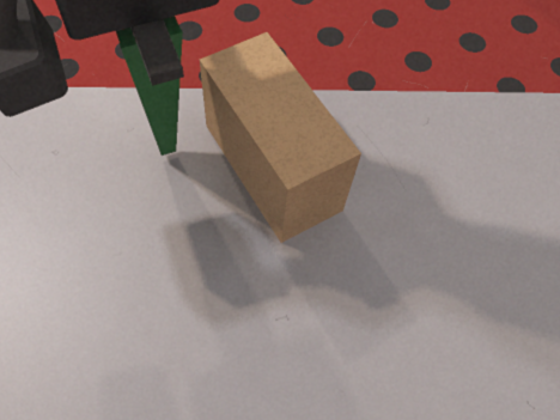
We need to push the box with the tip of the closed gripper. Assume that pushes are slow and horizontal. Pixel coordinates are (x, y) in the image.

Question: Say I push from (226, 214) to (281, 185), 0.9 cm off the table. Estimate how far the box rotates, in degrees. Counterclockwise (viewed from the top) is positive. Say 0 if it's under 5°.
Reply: 18
